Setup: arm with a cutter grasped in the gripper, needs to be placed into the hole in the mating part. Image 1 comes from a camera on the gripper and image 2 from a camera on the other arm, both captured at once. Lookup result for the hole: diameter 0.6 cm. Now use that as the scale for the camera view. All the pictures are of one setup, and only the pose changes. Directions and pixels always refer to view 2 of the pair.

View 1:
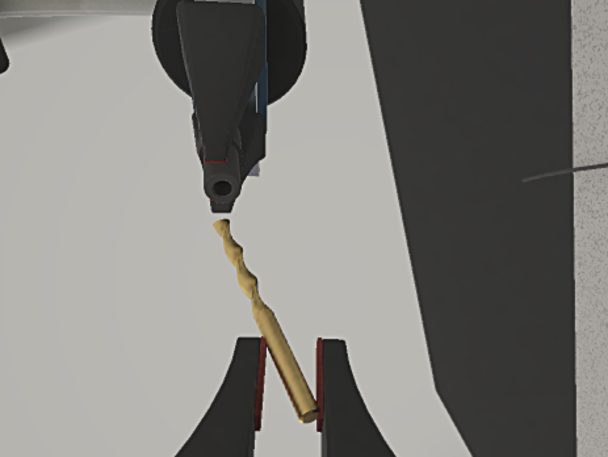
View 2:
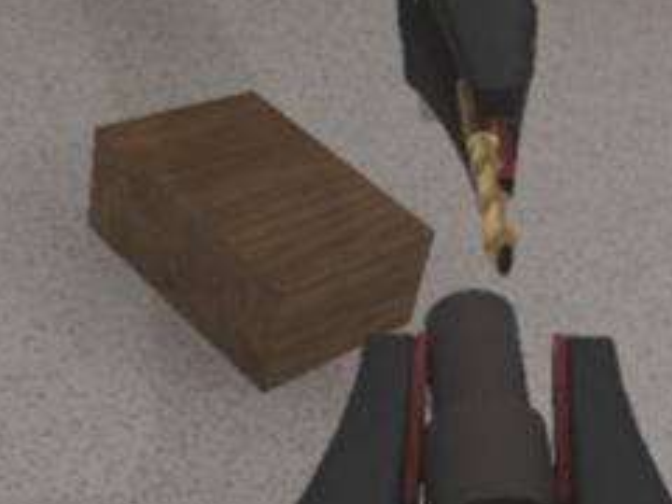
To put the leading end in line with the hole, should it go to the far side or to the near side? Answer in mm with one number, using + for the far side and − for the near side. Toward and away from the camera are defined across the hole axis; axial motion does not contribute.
1
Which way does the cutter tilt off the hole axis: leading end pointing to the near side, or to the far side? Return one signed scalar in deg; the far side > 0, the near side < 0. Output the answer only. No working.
-14.3

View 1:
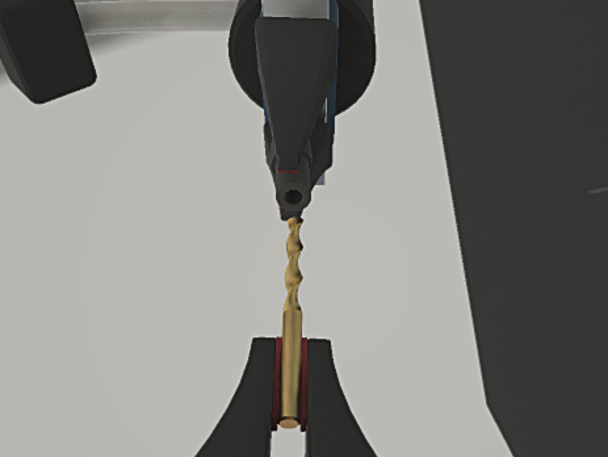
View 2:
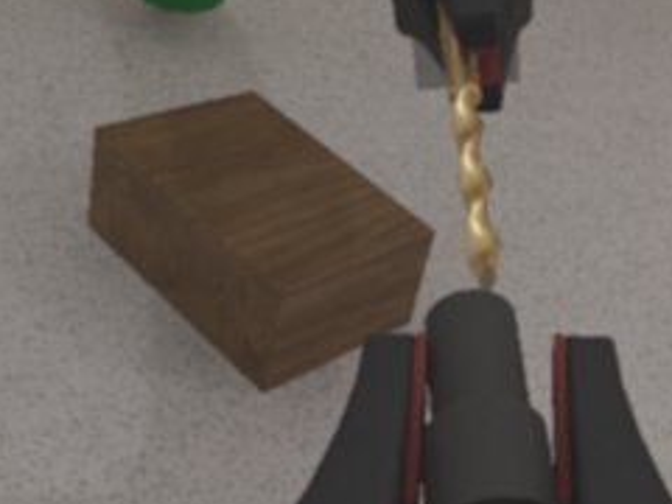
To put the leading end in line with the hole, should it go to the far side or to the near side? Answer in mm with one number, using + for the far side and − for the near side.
-1
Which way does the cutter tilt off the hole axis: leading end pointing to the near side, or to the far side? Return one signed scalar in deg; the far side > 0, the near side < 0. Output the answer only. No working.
3.1

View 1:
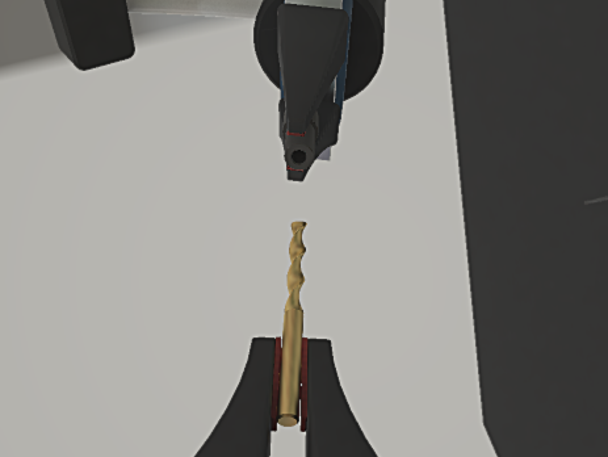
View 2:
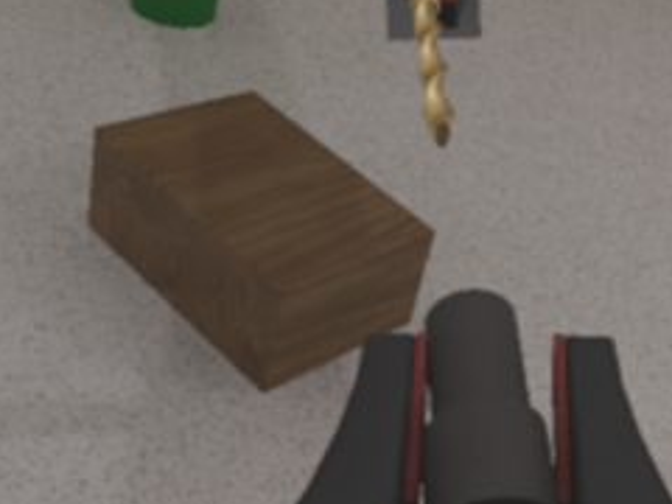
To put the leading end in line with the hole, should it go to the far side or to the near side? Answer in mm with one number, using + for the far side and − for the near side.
-1
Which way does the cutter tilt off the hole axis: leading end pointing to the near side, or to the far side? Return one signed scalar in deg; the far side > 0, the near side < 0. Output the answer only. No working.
0.7

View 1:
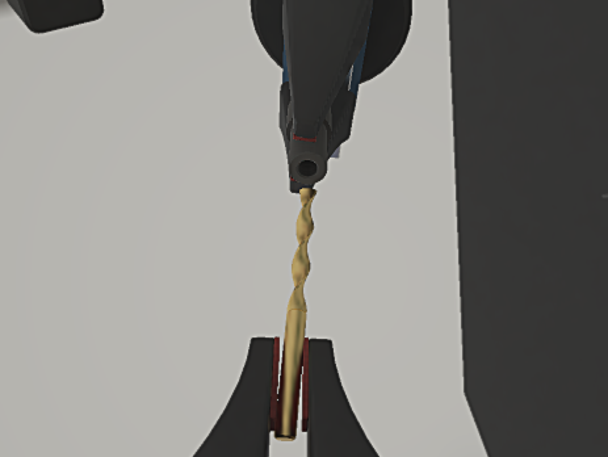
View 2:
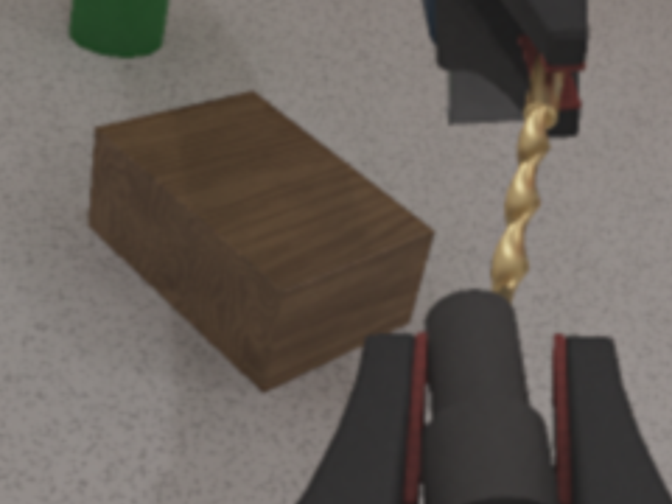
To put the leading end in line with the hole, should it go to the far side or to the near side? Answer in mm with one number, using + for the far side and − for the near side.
-1
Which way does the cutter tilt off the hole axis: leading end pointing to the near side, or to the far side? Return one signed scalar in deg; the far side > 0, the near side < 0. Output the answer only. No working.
1.0
